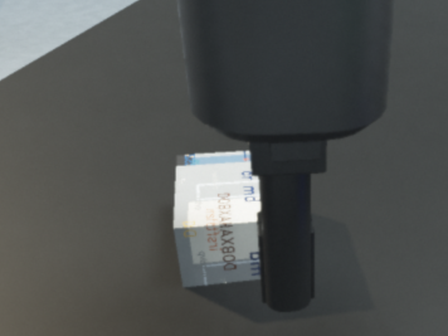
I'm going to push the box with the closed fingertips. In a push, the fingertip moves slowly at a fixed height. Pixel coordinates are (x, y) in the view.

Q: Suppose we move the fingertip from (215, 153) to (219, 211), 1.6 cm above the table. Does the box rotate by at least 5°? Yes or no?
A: Yes
